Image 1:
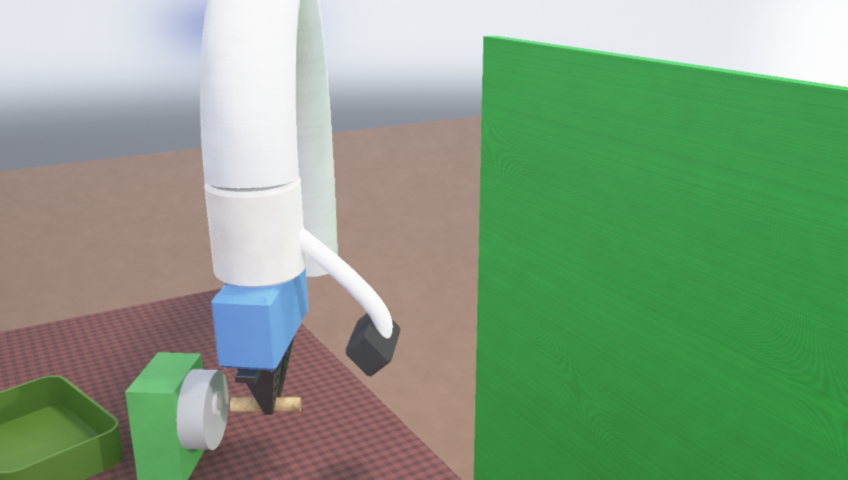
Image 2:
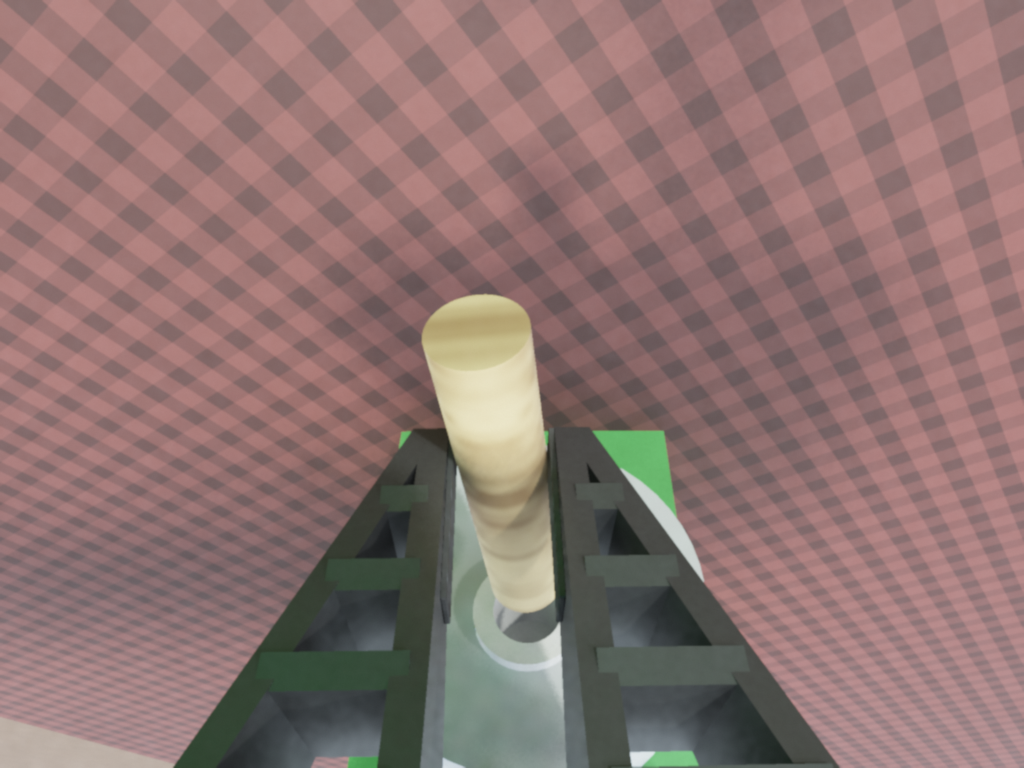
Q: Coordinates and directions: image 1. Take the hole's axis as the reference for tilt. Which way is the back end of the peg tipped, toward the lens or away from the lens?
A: Away from the lens
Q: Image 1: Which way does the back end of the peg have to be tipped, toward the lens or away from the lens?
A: Toward the lens
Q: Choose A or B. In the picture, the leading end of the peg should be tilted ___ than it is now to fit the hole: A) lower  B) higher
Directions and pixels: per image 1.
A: B
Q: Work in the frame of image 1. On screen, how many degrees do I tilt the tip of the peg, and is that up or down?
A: 2°, up
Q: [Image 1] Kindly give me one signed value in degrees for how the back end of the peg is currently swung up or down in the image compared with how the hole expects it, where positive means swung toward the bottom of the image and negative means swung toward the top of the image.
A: -2°
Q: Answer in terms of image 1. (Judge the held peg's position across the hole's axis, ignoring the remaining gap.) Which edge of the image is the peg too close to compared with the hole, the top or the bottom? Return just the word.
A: bottom
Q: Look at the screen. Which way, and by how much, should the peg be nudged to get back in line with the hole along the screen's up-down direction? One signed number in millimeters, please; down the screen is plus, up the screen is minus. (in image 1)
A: -0.6 mm
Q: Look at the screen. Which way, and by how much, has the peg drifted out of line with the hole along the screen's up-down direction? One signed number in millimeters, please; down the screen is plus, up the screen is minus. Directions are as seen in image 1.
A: +0.6 mm
